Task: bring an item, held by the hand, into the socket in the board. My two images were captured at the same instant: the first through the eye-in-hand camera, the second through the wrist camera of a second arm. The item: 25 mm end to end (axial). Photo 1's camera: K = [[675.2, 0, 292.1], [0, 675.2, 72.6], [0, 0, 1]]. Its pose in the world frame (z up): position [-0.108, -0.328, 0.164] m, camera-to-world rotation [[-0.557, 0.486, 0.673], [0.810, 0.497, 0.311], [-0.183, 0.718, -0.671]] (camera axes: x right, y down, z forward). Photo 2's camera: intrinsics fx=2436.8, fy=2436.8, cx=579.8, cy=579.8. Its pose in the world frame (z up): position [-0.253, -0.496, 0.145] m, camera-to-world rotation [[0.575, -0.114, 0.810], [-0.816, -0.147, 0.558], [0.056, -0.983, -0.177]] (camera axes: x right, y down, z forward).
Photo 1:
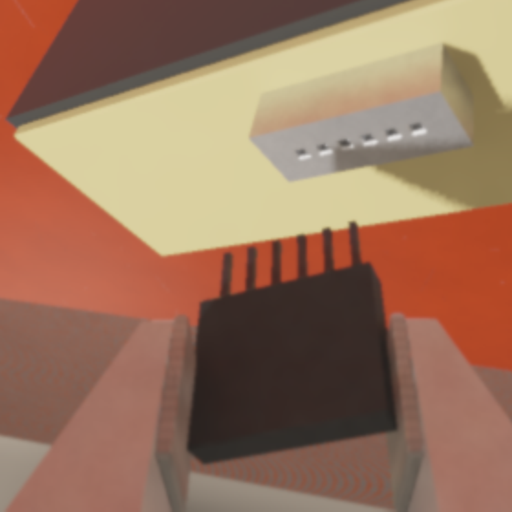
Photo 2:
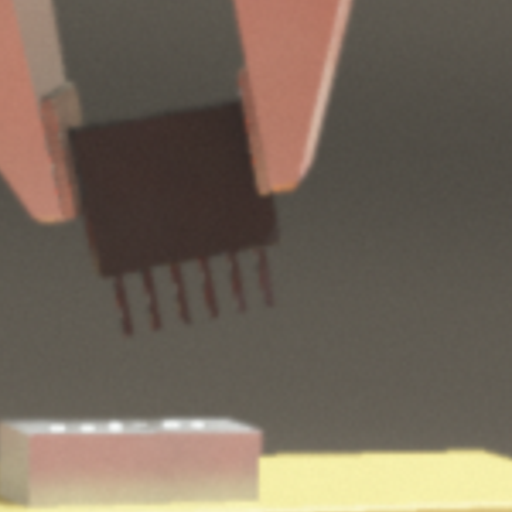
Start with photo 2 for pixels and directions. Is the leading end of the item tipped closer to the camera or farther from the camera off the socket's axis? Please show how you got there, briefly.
If it were straight, the item would be seen about 85° from end-on
It's seen about 79° from end-on
Its tail end leans 85 - 79 = 6° closer to the camera, so its leading end points farther from the camera
=> Farther
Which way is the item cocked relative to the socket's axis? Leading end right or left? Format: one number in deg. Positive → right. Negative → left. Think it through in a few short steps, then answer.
Leading end at x=200, y=320
20 mm back along its center line: x=169, y=155
If it were straight, that would be at x=204, y=152
The difference has a component of 35.6 px left
At about 8.55 px/mm, that's 35.6 / 8.55 = 4.2 mm
Its tail end leans asin(4.2 / 20) = 12° that way, so its leading end points right
=> 12
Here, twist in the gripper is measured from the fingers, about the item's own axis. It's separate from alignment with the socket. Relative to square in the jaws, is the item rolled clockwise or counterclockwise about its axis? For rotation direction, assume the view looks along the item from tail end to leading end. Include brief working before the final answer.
Across its leading end, its midline runs from x=124, y=336 to x=273, y=305
Square in the fingers, that would run from x=124, y=330 to x=276, y=310
So it's rolled about 22° counterclockwise
=> Counterclockwise
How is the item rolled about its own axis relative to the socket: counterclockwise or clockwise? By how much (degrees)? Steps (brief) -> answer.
Across its leading end, its midline runs from x=124, y=336 to x=273, y=305
Matched to the socket, that would run from x=128, y=338 to x=269, y=303
So it's rolled about 9° clockwise
=> 9° clockwise
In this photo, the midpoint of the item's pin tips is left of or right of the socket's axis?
Right
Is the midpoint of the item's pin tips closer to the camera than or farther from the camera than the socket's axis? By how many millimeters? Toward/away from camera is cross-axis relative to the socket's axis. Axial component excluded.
5.1 mm farther
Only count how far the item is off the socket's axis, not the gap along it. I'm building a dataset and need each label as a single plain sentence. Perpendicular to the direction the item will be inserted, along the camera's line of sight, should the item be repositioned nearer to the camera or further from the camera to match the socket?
It should be repositioned nearer to the camera.
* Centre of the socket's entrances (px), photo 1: x=356, y=141
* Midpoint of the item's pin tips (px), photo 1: x=289, y=239
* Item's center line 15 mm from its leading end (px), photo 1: x=289, y=347
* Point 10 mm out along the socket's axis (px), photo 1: x=346, y=204
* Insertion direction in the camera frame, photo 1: [0.18, -0.72, 0.67]
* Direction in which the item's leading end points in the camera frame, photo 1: [-0.01, -0.63, 0.78]
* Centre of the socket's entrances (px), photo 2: x=131, y=426
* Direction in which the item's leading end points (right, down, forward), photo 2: [0.13, 0.94, 0.31]
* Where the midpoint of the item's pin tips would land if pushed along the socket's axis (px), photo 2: x=197, y=423
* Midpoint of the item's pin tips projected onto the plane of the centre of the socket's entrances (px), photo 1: x=305, y=162
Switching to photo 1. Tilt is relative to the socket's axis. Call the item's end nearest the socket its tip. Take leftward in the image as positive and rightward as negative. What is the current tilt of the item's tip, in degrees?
10°
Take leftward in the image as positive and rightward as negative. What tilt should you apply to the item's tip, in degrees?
-10°
